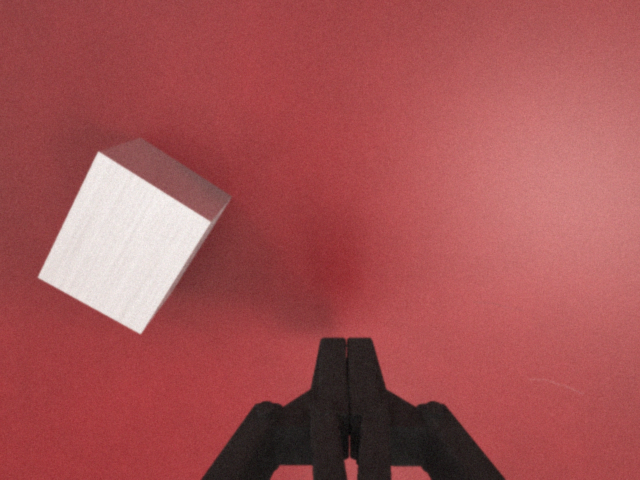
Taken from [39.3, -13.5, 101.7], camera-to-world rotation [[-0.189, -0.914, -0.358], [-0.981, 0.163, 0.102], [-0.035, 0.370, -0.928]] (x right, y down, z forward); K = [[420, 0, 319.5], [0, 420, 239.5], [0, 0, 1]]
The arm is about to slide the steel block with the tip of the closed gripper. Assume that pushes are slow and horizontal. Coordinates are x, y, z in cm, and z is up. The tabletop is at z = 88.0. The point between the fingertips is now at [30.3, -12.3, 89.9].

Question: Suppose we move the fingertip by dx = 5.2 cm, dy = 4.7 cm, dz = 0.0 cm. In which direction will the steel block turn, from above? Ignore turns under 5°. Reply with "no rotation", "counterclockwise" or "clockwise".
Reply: counterclockwise

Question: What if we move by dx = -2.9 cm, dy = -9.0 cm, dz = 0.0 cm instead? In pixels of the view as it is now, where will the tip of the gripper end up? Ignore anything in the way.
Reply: [618, 390]
